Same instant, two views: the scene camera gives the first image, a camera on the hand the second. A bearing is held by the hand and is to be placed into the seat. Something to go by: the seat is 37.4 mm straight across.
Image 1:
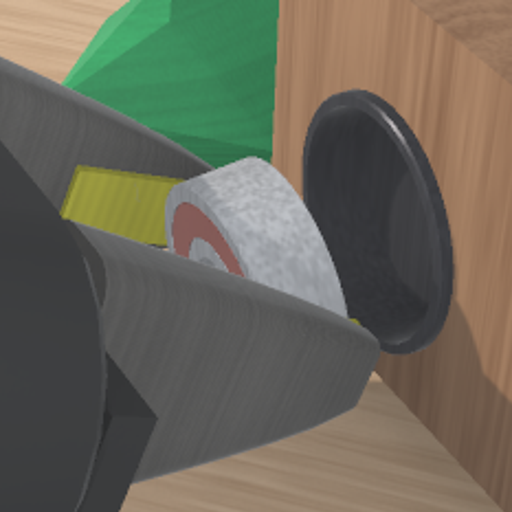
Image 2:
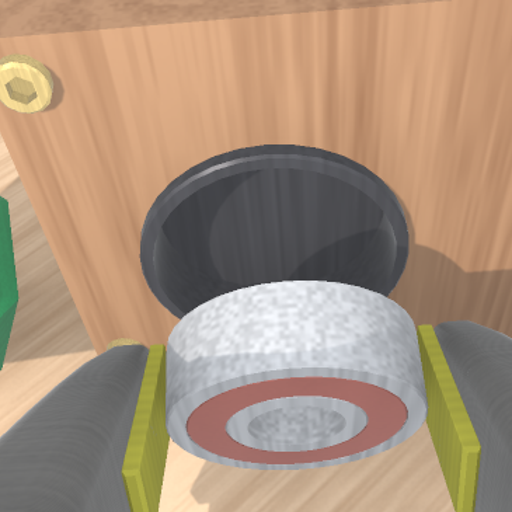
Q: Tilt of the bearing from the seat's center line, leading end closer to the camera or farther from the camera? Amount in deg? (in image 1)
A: Closer, 5.1°
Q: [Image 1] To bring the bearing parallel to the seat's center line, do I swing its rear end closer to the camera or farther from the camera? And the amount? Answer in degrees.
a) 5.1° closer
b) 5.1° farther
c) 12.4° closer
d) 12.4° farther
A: a
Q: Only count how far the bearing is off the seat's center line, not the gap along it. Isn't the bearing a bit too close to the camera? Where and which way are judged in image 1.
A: No
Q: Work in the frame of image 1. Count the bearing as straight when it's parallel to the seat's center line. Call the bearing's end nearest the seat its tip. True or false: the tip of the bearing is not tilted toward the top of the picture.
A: False
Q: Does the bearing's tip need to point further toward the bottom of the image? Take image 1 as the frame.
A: Yes
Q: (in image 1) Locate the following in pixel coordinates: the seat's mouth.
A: (366,226)
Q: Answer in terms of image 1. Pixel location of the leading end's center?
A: (289,271)
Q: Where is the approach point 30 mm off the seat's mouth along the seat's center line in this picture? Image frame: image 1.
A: (193,274)
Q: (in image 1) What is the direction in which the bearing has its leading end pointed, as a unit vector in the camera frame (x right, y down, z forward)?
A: [0.86, -0.40, 0.32]
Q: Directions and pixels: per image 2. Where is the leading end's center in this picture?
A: (291,350)
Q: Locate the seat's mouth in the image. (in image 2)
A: (275,264)
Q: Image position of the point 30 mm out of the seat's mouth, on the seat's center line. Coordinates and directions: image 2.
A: (285,432)
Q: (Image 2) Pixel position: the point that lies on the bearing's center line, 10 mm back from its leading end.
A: (295,412)
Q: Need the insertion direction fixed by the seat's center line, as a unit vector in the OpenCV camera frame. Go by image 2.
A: [-0.04, -0.82, 0.57]
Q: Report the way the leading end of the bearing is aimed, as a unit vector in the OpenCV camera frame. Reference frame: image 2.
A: [-0.05, -0.89, 0.45]
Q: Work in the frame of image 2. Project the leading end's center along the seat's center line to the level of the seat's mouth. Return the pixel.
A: (286,277)
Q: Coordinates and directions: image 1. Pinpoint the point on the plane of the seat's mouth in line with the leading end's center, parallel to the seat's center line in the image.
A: (370,249)
